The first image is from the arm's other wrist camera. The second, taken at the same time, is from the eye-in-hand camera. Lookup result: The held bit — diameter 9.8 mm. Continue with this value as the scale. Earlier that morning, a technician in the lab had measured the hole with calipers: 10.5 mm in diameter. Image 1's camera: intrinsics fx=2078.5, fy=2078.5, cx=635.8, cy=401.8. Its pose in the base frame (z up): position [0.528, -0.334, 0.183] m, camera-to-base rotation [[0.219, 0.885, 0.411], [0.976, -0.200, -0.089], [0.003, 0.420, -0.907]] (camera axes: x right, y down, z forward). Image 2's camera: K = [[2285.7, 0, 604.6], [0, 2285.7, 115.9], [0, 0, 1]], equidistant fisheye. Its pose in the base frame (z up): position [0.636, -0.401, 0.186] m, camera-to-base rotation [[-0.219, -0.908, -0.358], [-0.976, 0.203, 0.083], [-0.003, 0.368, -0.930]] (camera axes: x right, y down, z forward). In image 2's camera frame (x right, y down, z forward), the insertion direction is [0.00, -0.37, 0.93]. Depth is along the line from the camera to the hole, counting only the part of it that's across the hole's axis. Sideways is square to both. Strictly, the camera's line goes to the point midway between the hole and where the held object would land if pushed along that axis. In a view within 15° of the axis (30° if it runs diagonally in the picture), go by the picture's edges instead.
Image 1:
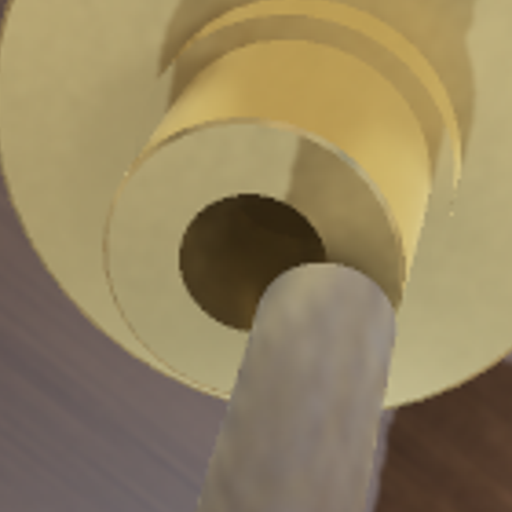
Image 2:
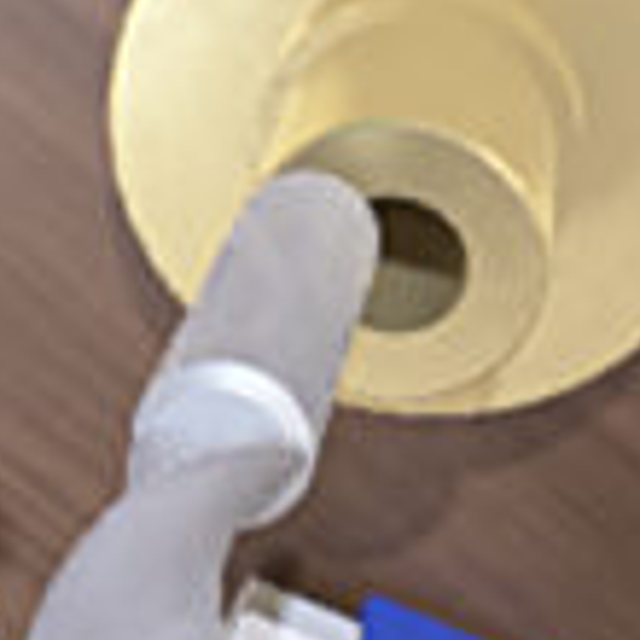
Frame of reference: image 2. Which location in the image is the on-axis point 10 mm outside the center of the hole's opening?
(379, 332)

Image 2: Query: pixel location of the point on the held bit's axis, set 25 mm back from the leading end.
(249, 379)

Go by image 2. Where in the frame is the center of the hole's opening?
(393, 265)

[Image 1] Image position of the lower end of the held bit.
(328, 318)

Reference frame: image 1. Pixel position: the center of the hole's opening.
(253, 264)

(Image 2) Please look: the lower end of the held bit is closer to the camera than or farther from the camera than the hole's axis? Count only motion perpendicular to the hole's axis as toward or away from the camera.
Closer

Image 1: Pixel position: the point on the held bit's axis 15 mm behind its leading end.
(301, 428)

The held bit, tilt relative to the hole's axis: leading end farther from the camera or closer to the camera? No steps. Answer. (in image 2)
Farther

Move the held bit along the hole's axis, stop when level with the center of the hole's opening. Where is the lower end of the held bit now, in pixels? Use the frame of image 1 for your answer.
(332, 306)

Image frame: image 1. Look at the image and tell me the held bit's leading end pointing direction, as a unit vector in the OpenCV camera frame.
[-0.01, -0.50, 0.86]

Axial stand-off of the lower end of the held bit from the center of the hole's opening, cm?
0.2 cm

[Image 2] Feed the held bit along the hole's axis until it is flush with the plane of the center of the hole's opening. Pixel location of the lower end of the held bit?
(312, 222)

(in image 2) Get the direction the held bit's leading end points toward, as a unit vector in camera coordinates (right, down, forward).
[0.01, -0.28, 0.96]

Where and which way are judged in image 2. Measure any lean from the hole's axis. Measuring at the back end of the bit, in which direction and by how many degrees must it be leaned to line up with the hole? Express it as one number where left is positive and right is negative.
-2°

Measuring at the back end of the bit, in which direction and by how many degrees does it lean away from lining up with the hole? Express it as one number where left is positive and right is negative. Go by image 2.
+2°

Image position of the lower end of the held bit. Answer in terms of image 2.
(308, 235)

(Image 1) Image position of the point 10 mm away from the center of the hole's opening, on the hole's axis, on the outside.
(228, 318)

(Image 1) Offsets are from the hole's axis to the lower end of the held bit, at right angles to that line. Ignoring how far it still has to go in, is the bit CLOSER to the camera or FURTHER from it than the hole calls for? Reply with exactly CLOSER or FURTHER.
FURTHER

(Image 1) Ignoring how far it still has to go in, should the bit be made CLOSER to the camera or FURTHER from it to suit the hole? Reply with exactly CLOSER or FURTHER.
CLOSER
